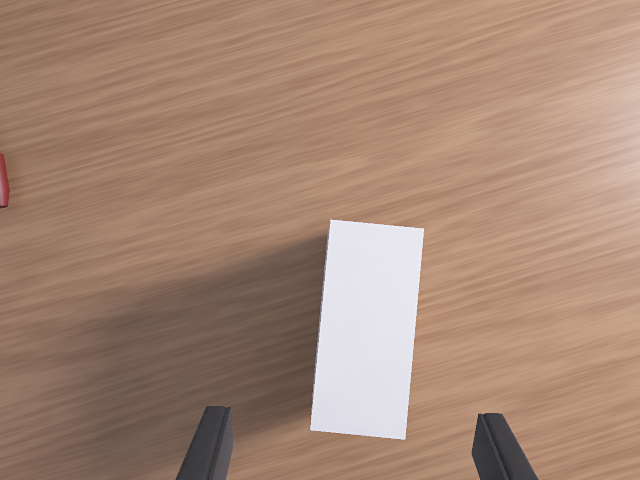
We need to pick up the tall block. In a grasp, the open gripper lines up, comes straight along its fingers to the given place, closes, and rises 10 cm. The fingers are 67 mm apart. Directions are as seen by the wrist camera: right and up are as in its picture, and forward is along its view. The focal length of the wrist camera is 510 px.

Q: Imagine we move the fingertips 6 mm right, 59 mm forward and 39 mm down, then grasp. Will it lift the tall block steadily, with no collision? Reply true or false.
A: false

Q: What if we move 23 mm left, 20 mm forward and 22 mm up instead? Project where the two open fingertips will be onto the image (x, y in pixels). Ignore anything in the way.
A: (172, 335) and (383, 340)

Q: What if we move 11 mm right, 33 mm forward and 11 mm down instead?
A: (280, 424) and (476, 429)
